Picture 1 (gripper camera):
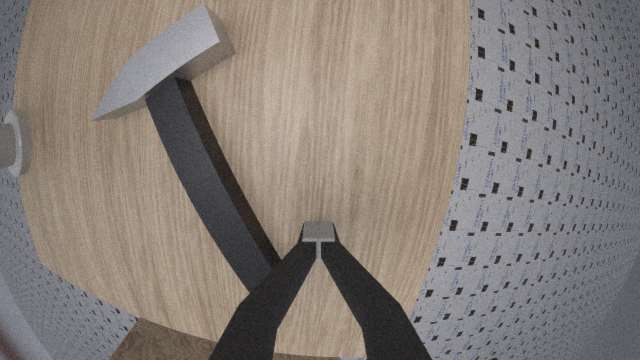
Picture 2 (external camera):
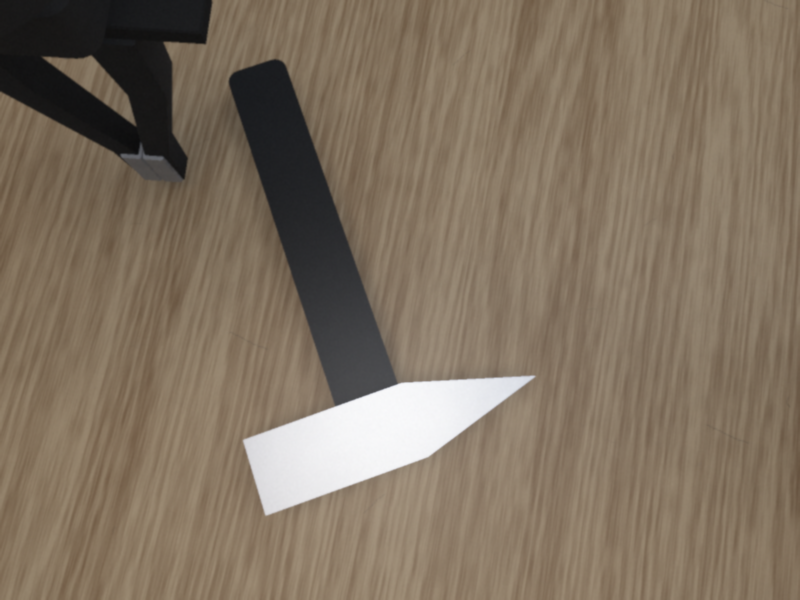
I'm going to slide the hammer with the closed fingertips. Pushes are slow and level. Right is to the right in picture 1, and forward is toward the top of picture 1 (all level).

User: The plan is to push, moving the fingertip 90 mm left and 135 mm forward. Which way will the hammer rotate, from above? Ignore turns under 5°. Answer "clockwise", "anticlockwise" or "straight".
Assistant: anticlockwise
